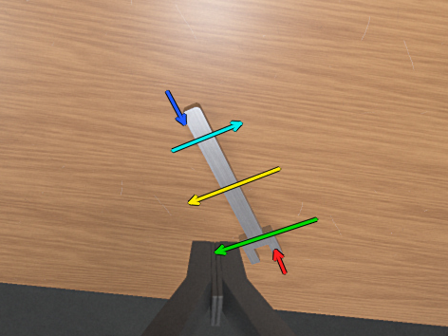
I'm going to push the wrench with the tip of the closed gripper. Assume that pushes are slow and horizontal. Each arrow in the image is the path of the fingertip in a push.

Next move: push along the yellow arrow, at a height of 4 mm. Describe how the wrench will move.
It slides, and turns counterclockwise by about 40° (seen from above).

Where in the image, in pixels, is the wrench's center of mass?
(236, 197)

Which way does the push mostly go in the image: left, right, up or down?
left
